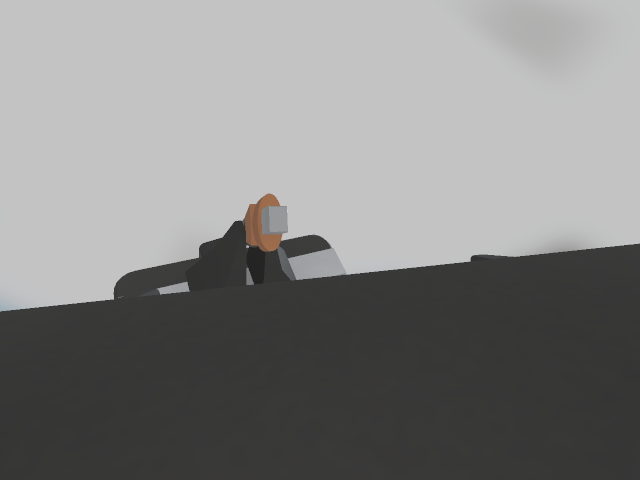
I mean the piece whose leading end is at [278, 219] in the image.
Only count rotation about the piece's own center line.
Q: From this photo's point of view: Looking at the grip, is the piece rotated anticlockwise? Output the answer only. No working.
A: No
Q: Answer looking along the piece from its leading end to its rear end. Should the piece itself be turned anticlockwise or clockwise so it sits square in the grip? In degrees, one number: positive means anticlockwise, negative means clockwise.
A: 9.7
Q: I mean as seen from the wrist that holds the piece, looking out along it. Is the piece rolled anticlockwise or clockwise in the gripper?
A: Anticlockwise
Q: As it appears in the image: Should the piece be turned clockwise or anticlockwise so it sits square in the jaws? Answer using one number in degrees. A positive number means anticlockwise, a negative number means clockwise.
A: 9.7
